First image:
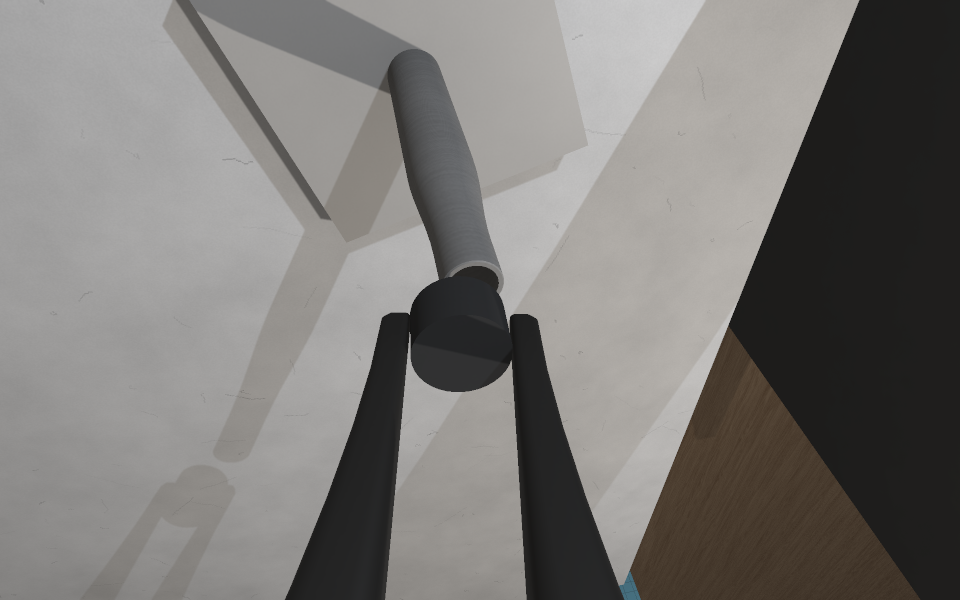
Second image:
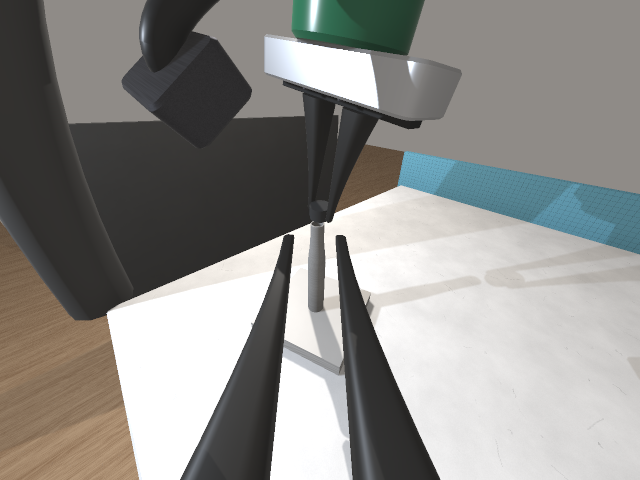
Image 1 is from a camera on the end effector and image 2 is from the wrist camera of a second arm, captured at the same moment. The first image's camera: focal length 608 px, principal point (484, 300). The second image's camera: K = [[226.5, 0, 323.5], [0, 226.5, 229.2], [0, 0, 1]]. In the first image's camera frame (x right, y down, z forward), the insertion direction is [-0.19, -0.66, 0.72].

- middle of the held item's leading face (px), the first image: (457, 314)
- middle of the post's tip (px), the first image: (473, 286)
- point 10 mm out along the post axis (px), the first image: (481, 316)
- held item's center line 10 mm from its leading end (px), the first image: (460, 345)
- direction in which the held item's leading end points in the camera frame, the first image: [-0.11, -0.59, 0.80]
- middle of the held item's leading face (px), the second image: (320, 216)
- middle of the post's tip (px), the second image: (317, 223)
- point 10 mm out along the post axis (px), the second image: (317, 214)
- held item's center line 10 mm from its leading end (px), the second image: (320, 208)
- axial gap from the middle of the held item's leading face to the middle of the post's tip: 1.04 cm
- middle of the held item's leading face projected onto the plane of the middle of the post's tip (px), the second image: (319, 226)
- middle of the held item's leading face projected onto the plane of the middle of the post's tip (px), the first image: (449, 282)
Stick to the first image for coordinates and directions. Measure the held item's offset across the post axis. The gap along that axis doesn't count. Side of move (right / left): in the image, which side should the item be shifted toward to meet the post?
Right
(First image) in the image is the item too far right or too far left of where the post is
too far left
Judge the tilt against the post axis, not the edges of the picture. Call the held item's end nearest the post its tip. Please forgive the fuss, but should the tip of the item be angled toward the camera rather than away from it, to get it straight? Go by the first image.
Yes
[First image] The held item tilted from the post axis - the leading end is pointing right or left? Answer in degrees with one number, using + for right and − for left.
+4
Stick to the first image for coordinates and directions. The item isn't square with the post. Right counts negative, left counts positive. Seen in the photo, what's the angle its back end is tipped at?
4°
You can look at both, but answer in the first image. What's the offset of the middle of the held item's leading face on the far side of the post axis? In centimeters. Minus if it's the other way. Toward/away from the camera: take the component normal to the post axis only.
-0.28
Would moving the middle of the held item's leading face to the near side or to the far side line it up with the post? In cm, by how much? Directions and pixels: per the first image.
0.28 cm to the far side
